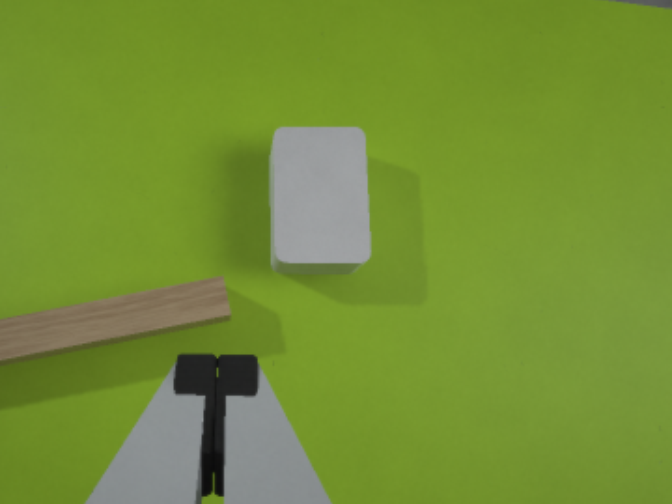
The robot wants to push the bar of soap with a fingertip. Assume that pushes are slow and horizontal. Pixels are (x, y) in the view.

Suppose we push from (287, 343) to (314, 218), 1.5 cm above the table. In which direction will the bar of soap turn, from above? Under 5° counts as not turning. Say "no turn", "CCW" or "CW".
no turn
